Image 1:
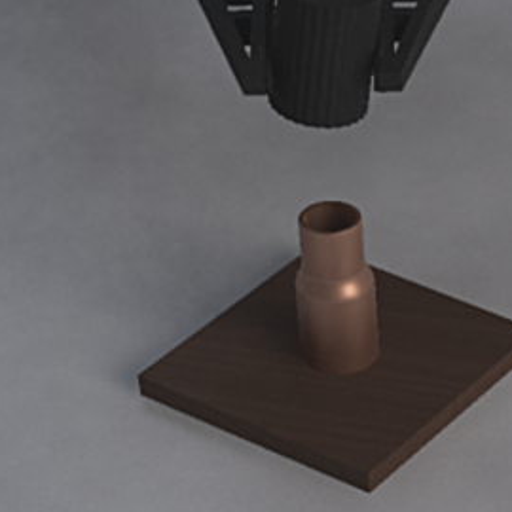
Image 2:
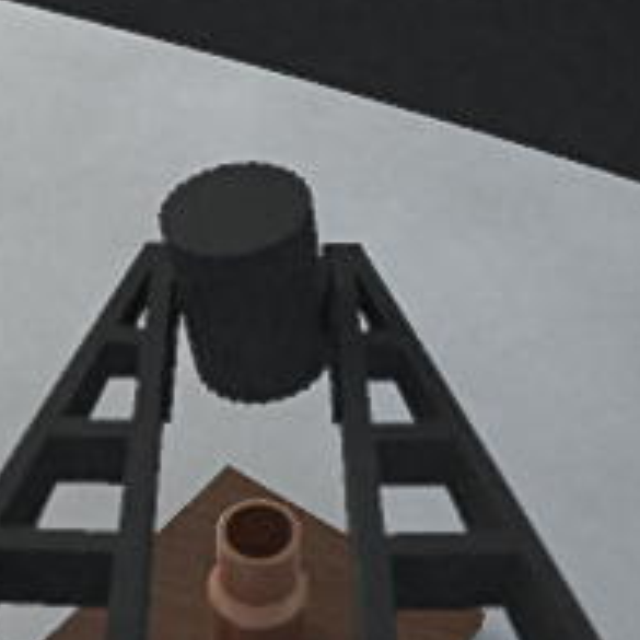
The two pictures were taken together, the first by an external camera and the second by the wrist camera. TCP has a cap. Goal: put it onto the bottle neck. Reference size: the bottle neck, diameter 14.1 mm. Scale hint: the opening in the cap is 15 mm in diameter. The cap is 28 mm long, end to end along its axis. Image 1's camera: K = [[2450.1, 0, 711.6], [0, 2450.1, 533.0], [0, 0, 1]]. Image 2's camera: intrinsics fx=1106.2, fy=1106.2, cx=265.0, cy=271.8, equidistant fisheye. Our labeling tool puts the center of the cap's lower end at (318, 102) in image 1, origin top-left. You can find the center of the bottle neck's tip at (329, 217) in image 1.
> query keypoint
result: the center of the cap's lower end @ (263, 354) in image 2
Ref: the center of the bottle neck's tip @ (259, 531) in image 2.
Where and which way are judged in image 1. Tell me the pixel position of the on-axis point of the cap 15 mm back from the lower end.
(324, 39)

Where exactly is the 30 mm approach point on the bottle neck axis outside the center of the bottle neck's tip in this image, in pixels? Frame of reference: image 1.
(320, 97)

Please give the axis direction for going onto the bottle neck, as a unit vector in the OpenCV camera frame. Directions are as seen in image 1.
[-0.04, 0.76, 0.64]

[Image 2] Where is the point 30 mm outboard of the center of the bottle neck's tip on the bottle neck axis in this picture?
(261, 408)

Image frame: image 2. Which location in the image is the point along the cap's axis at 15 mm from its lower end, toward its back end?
(248, 278)

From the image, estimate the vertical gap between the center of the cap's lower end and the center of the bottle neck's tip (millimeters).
33

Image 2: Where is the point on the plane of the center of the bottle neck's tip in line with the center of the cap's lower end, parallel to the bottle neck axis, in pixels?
(260, 494)

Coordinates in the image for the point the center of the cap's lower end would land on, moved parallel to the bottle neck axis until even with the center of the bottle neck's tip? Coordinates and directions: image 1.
(328, 237)

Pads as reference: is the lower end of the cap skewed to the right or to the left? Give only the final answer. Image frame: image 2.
right

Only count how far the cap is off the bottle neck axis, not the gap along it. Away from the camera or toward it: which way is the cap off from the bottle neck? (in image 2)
away

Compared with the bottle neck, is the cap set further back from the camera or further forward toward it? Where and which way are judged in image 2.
Further back

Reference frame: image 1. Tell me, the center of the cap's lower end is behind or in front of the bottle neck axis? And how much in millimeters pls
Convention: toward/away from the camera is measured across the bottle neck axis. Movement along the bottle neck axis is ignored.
8 mm in front

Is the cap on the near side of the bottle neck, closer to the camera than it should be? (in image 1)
Yes

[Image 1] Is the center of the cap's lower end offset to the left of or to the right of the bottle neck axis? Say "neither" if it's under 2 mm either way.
neither
